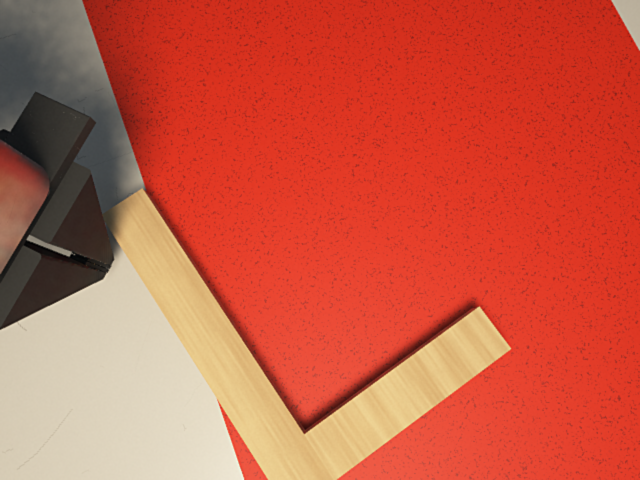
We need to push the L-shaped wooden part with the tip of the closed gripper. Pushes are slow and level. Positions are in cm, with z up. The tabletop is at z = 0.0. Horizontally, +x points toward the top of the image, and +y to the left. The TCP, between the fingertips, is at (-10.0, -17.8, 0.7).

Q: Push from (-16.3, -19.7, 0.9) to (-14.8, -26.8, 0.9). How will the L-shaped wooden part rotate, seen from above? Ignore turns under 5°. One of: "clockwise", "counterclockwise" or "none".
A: none
